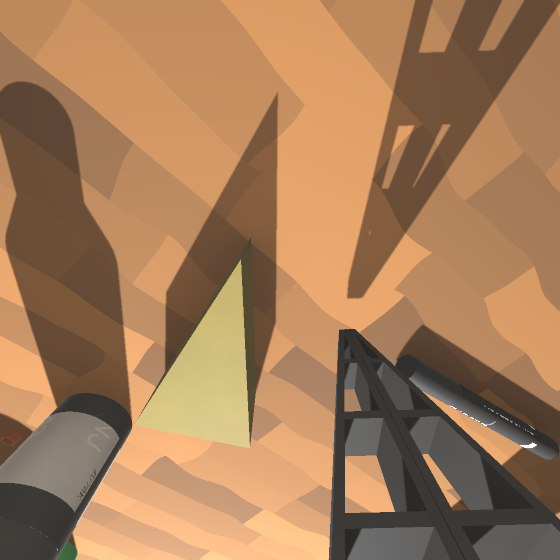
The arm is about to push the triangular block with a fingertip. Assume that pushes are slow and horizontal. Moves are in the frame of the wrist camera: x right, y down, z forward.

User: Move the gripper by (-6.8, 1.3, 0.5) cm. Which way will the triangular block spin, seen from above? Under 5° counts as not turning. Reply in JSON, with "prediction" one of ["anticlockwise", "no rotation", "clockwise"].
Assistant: {"prediction": "no rotation"}
